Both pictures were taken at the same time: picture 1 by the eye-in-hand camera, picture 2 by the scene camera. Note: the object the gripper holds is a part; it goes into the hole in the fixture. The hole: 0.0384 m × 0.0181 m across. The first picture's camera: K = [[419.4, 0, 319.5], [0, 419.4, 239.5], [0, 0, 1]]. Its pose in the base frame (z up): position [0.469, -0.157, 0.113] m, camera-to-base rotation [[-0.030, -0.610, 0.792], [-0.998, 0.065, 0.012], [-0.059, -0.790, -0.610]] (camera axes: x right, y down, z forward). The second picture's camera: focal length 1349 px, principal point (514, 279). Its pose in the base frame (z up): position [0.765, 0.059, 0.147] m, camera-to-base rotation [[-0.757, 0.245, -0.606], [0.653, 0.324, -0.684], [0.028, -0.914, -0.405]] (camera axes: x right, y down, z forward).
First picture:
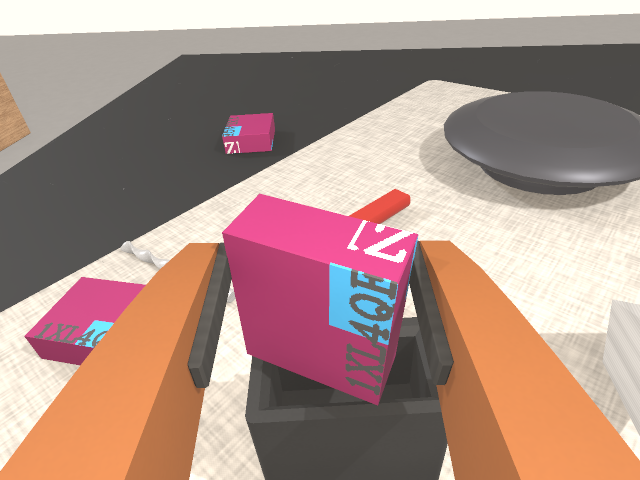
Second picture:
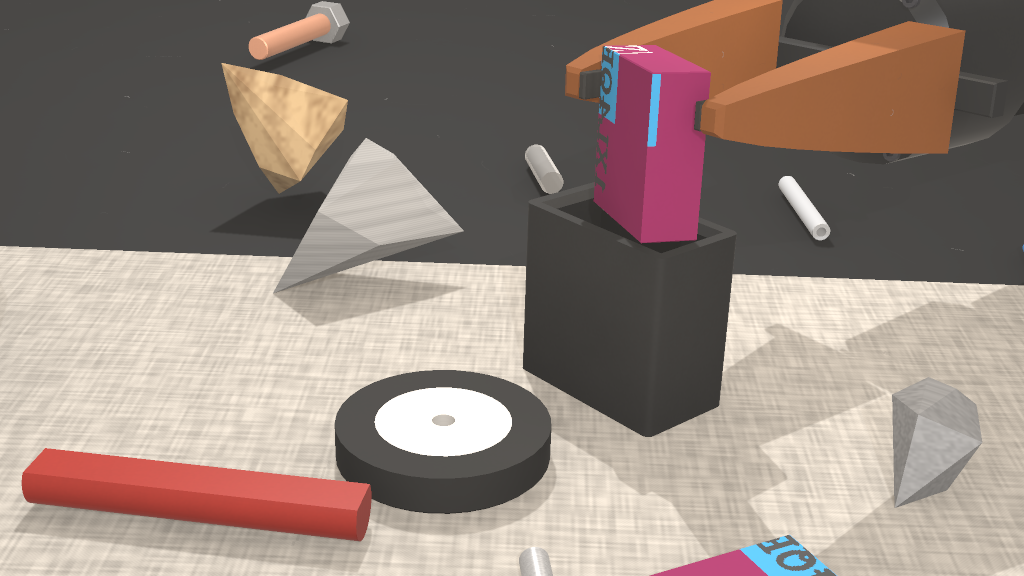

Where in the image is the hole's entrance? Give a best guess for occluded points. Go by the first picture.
(346, 364)
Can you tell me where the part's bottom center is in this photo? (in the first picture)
(320, 355)
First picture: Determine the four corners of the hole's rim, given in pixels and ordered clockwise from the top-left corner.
(272, 340), (415, 331), (432, 392), (267, 402)
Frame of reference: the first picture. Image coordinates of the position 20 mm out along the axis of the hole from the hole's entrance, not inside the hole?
(344, 309)
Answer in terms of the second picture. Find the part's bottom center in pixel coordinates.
(643, 220)
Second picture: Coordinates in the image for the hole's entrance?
(630, 216)
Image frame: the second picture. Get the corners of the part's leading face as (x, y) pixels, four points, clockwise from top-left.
(593, 202), (645, 199), (696, 240), (640, 243)
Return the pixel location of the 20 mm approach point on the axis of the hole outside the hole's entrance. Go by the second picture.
(635, 141)
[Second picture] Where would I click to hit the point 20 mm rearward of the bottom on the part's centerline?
(648, 141)
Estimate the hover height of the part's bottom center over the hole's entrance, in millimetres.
1
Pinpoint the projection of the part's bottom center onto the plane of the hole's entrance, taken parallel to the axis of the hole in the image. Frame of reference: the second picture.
(642, 226)
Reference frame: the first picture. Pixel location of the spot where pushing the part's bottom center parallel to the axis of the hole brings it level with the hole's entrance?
(321, 359)
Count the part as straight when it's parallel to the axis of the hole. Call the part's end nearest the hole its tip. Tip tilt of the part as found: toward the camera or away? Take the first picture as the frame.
As found, the tip is tilted 3.1° away from the camera.
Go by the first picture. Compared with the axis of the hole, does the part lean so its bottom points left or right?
left
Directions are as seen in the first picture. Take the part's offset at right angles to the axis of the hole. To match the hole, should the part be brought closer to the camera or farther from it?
Closer
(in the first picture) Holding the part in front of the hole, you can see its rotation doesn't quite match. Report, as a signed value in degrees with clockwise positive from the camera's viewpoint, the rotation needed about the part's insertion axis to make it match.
-25.5 degrees
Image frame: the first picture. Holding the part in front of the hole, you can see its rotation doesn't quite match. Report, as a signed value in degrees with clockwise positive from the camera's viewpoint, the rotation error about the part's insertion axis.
+25.5 degrees
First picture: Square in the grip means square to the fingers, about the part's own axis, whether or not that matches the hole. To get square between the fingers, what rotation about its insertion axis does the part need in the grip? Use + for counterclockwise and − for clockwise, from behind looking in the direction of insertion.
24.2°
